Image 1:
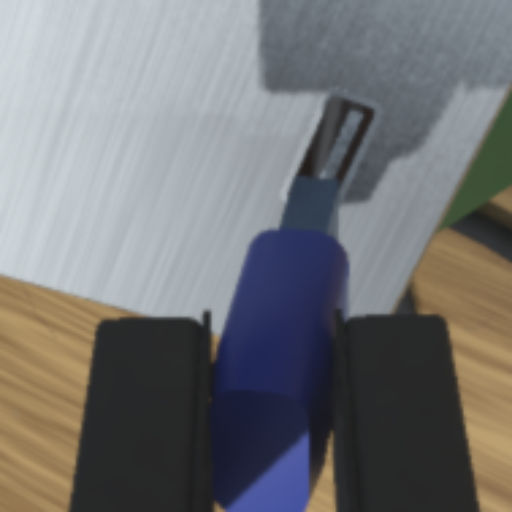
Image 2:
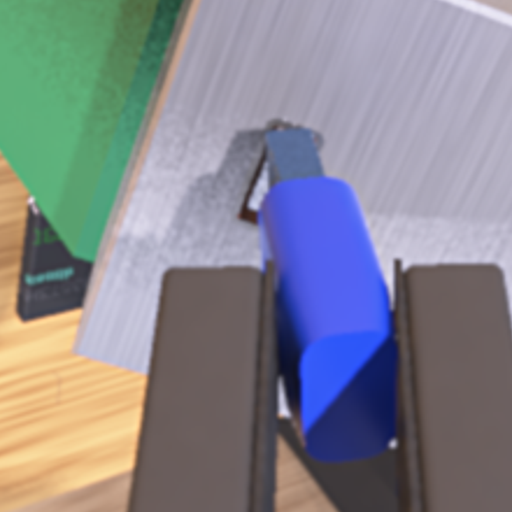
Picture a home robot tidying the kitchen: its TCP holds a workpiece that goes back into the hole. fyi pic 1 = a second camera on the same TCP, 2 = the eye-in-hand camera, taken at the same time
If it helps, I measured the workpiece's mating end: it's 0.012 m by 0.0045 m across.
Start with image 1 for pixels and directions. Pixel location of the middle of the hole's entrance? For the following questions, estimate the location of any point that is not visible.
[330, 153]
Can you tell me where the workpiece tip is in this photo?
[316, 229]
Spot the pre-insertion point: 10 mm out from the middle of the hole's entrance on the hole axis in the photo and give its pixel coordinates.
[337, 207]
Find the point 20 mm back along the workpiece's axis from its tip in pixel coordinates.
[285, 352]
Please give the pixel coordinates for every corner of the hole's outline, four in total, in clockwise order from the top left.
[331, 93], [377, 109], [330, 210], [285, 196]
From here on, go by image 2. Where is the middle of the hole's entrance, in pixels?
[276, 179]
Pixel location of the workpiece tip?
[289, 181]
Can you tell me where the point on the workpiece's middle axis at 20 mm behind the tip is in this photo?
[322, 298]
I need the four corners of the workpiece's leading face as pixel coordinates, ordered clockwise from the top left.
[265, 130], [311, 126], [313, 229], [269, 233]
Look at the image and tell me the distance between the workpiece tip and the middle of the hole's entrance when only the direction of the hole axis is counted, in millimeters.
7.4 mm
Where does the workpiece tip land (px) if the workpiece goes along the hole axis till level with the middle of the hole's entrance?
[292, 144]
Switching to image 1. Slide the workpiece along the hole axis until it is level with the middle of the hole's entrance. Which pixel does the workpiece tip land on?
[312, 189]
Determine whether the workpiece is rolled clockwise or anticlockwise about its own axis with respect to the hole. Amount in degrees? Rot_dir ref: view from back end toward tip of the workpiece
Anticlockwise, 21 degrees
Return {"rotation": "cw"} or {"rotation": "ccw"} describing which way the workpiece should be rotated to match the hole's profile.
{"rotation": "cw"}
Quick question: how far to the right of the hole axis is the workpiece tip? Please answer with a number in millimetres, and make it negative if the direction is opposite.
-2.2
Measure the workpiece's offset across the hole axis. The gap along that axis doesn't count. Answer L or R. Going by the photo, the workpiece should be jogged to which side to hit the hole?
R
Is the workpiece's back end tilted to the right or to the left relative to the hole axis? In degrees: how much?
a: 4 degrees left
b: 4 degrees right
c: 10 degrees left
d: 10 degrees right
c
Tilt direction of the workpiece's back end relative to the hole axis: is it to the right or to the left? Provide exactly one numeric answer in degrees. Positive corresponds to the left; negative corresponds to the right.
+10
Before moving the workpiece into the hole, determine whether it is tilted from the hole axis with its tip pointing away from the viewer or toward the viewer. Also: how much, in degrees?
Away, 2 degrees
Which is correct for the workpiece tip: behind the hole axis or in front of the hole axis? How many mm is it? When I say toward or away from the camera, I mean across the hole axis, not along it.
Behind, 4.0 mm
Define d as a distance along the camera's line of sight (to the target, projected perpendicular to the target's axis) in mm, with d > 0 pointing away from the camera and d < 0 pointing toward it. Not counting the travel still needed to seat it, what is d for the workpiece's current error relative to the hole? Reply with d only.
4.0
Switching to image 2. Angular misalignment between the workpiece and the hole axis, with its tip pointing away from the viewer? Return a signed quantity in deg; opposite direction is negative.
0
